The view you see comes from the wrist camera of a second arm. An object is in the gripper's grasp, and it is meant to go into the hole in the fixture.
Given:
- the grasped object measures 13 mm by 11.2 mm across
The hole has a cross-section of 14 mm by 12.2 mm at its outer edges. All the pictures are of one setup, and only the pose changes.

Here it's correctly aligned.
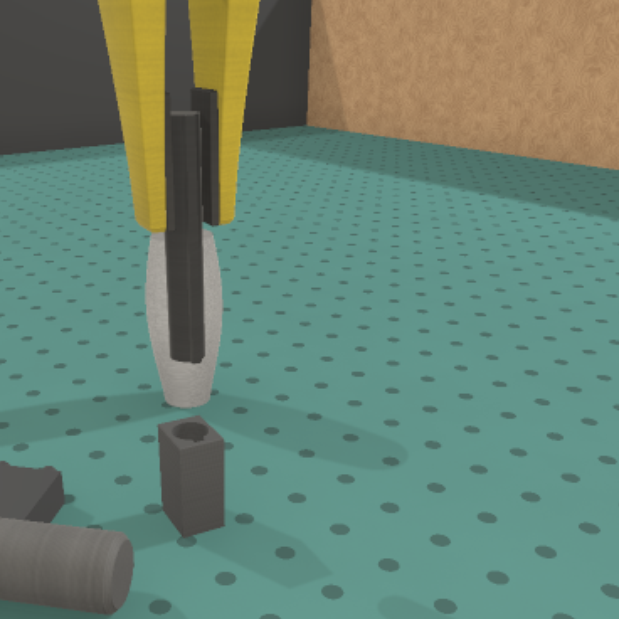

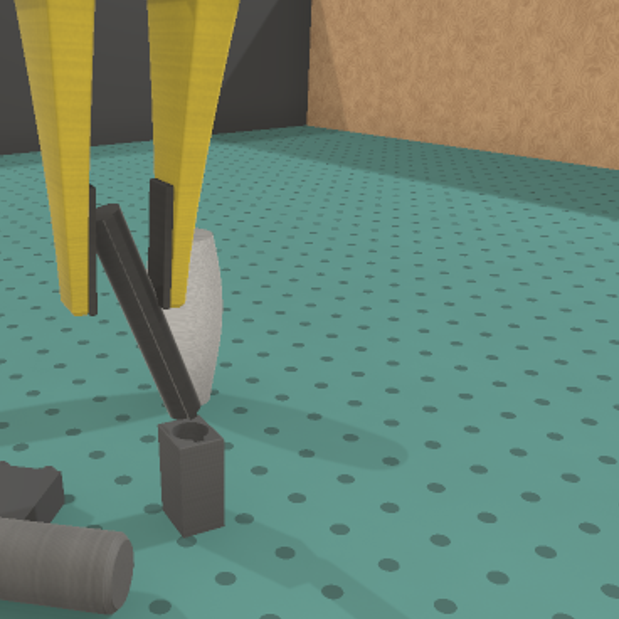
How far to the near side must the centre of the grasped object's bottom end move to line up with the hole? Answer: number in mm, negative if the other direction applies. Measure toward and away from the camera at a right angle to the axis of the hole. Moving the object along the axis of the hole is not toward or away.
3.8

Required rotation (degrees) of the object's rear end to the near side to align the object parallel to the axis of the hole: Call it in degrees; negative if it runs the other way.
-8.7

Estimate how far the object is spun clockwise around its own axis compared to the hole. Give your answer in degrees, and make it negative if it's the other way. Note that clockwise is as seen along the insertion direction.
0.0

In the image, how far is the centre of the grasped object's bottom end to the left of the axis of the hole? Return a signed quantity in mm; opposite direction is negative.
1.4
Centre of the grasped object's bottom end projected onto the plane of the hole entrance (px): x=185, y=425
